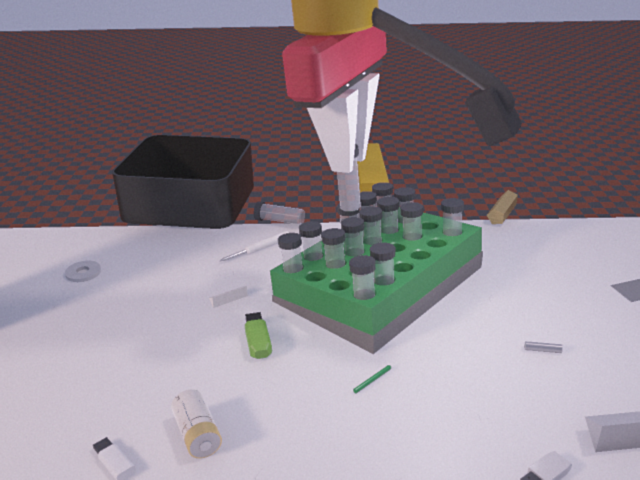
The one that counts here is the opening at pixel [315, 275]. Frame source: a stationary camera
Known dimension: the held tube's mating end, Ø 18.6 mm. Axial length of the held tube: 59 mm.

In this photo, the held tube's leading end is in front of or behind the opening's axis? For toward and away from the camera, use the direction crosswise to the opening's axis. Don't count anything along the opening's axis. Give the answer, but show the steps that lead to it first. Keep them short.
Tip at [350, 207], opening at [315, 275]
Gap along the axis ≈ 65.1 mm
Pushed straight in, it lands at [355, 269]
Its miss has a component of 3.0 px away from the viewer
Scale that way ≈ 0.51 px/mm
Offset = 3.0 / 0.51 = 5.9 mm
Answer: Behind
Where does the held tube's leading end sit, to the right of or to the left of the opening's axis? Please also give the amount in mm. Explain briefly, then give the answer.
Tip at [350, 207], opening at [315, 275]
Gap along the axis ≈ 65.1 mm
Pushed straight in, it lands at [355, 269]
Its miss has a component of 40.1 px to the right
Scale that way ≈ 1.04 px/mm
Offset = 40.1 / 1.04 = 38.6 mm
Answer: 38.6 mm right
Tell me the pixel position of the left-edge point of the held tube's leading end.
[341, 208]
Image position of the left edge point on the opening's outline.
[305, 276]
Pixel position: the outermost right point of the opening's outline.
[325, 274]
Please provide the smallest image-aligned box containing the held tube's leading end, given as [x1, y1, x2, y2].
[341, 203, 359, 211]
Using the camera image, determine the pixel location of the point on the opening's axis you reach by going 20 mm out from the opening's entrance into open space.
[313, 257]
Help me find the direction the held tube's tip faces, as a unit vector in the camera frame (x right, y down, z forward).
[0.10, 0.87, 0.48]
